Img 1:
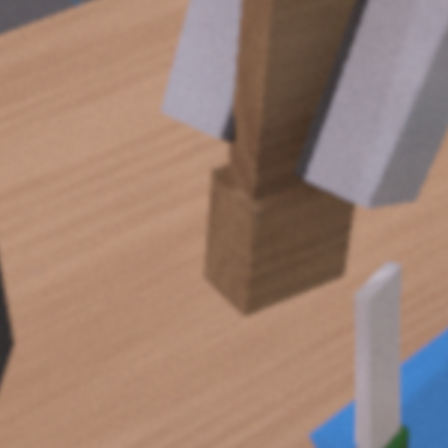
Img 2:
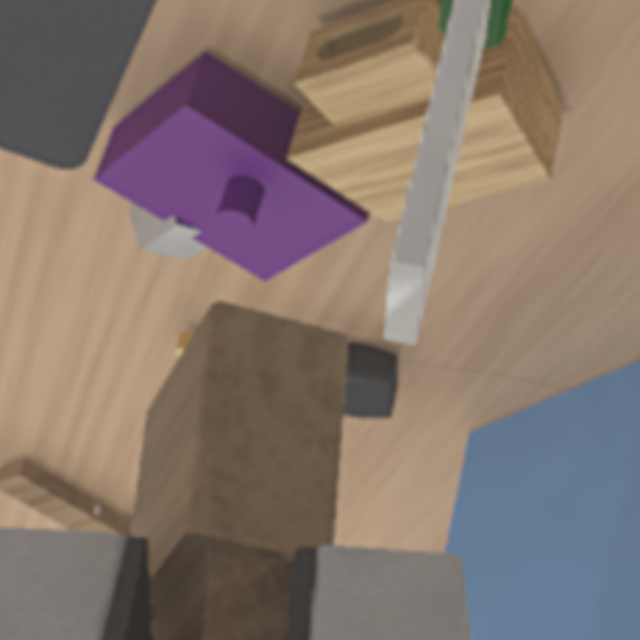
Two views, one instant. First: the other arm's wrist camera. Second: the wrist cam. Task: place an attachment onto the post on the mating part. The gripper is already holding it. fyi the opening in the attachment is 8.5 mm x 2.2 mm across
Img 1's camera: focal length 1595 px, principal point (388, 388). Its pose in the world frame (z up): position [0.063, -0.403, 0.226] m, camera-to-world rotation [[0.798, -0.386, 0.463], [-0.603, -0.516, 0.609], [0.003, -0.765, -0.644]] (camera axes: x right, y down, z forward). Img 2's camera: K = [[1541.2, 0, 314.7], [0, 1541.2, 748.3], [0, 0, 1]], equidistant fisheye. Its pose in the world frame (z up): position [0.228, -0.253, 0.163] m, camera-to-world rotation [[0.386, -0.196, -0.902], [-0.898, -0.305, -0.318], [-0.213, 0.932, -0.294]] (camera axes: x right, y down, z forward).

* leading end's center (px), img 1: (274, 277)
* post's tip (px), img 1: (378, 280)
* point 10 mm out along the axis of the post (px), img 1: (377, 210)
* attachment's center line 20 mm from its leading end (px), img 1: (290, 138)
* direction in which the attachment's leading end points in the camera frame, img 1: [-0.13, 0.72, 0.69]
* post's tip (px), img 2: (403, 304)
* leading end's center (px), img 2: (242, 373)
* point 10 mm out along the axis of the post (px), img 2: (370, 449)
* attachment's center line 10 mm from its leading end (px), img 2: (228, 514)
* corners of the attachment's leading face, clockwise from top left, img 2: (214, 295), (352, 332), (267, 441), (144, 412)
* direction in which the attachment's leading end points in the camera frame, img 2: [0.07, -0.95, 0.31]
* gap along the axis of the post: 2.0 mm
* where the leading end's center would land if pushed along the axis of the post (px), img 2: (250, 347)
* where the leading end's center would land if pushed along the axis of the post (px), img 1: (275, 290)

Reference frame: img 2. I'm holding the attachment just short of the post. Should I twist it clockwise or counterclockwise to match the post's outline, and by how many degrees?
Counterclockwise, 21 degrees.

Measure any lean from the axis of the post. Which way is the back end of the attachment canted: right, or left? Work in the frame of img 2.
It's canted right.

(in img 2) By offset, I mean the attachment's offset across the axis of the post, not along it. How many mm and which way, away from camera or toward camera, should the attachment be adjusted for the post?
9.2 mm toward the camera.

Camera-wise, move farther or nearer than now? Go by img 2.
Nearer

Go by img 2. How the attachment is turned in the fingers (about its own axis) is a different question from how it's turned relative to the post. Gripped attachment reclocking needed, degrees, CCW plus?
+21°

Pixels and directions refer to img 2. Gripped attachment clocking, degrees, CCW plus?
-21°

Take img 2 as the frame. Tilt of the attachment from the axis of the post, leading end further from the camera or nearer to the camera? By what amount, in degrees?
2° further

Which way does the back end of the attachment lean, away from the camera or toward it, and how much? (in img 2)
Toward the camera, 2 degrees.

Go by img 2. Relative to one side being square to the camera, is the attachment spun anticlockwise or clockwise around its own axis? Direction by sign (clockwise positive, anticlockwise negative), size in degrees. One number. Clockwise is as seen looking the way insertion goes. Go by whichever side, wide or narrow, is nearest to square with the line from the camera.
16

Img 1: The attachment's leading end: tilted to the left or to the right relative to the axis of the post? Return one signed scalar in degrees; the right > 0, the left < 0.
-7

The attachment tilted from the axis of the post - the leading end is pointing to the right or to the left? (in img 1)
left
